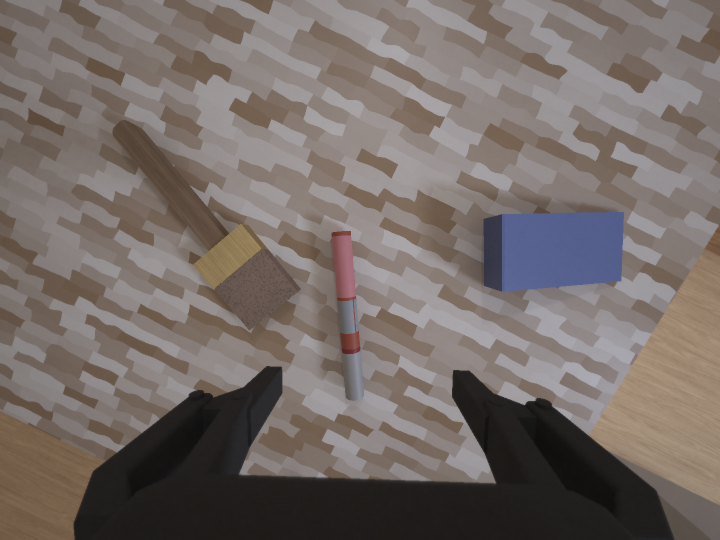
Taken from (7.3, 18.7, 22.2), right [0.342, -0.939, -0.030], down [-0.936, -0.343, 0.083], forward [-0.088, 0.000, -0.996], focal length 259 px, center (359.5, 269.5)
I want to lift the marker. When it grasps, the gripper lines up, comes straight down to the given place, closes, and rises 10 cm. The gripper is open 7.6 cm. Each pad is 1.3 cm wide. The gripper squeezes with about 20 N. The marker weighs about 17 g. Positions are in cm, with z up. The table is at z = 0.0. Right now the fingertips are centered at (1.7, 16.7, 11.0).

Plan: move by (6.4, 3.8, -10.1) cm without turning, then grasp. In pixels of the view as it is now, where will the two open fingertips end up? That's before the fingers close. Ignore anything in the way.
(303, 231) and (396, 232)

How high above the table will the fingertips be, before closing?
1.0 cm

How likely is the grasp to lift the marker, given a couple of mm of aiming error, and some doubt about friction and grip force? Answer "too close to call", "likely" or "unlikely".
too close to call

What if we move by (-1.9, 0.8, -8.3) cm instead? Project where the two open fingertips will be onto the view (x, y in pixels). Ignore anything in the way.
(300, 345) and (398, 347)

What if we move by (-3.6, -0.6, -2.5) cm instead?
(286, 418) and (422, 422)

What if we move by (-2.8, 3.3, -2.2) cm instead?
(222, 385) and (362, 388)

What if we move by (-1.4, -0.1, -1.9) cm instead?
(287, 386) and (432, 389)

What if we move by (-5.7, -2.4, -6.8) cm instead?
(319, 415) and (424, 417)

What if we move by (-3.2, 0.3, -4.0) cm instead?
(282, 392) and (406, 395)

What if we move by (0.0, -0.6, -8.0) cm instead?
(324, 329) and (424, 331)

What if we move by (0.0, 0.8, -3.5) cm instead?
(289, 345) and (419, 347)
